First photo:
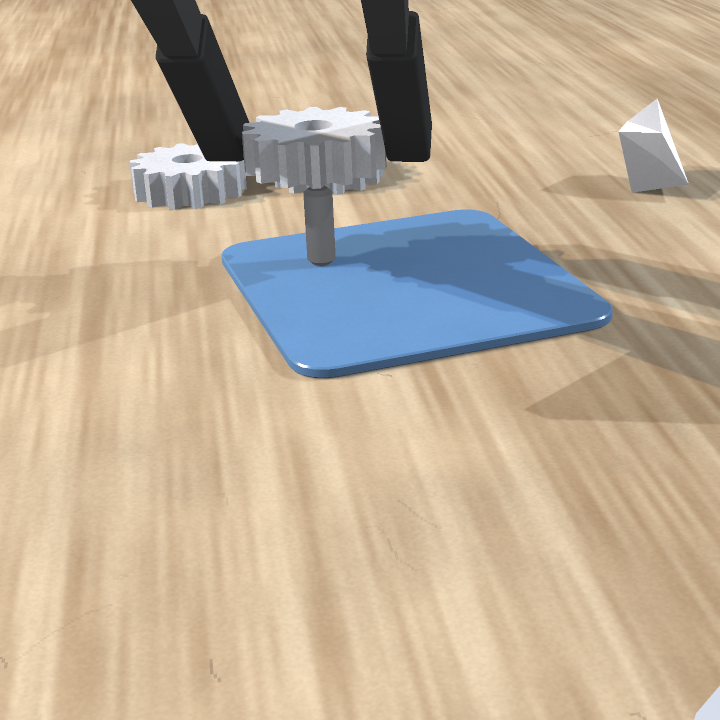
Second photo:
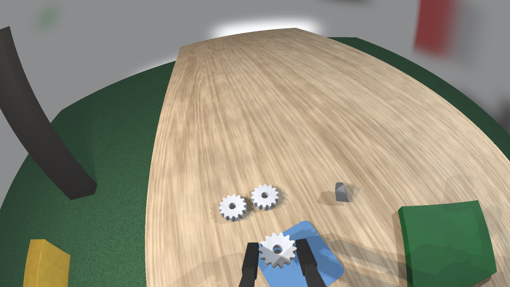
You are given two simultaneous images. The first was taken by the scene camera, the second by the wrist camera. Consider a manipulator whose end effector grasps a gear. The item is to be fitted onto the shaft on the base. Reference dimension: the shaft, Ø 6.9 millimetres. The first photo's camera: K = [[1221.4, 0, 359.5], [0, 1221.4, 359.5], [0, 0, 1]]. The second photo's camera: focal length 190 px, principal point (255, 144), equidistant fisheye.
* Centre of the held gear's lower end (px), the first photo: (315, 166)
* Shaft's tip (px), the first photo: (317, 188)
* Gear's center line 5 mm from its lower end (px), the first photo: (314, 145)
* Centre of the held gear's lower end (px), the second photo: (277, 251)
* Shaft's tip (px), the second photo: (277, 252)
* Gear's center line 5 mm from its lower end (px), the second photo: (277, 250)
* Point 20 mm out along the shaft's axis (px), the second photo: (277, 246)
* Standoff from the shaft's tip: 0.6 cm
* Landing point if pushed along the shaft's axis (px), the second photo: (277, 253)
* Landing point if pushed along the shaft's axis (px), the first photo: (317, 189)
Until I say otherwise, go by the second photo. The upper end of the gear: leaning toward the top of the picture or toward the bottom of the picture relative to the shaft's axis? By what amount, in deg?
0 degrees
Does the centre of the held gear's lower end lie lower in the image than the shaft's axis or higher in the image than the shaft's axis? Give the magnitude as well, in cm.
0.1 cm lower
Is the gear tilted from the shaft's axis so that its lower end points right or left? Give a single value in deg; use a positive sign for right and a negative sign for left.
0
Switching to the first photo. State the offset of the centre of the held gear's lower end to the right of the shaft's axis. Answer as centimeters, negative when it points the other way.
0.0
